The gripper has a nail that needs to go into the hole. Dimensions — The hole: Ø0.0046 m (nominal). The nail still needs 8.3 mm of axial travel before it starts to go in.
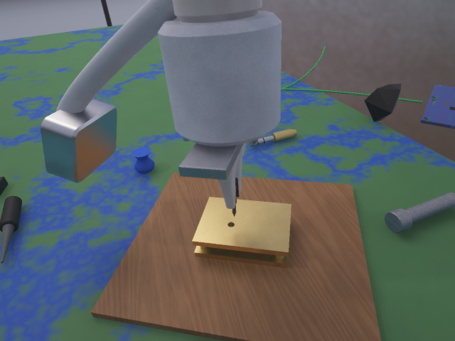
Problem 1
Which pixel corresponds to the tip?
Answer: (234, 216)

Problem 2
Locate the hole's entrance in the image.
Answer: (231, 224)

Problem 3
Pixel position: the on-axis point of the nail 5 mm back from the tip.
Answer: (234, 211)

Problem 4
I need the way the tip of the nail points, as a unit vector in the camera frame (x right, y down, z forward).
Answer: [0.03, 0.76, 0.65]

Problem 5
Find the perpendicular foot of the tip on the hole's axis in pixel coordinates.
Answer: (230, 215)

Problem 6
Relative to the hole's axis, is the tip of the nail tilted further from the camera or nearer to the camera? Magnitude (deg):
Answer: Unclear from this view: somewhere between 3.0 degrees nearer and 30.0 degrees further. A closer look or another angle would help.

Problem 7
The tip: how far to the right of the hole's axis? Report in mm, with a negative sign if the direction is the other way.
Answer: 3

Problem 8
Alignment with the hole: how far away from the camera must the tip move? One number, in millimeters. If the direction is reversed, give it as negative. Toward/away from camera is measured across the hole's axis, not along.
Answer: 1

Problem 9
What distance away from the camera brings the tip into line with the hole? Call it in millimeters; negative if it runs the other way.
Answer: 1

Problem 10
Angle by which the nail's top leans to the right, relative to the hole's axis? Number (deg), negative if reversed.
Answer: 1.4
